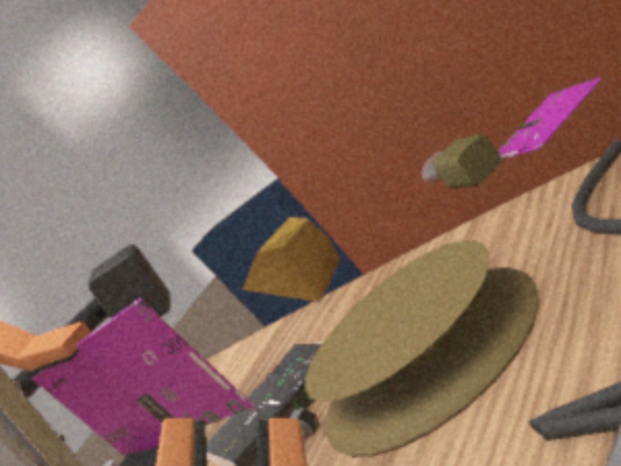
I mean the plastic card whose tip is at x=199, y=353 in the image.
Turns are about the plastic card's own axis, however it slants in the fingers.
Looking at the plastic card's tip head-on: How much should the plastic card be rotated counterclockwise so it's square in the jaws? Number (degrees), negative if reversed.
-5
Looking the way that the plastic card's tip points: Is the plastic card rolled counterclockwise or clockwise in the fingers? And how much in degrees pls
5° clockwise
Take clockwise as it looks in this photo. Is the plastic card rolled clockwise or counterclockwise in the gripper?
counterclockwise
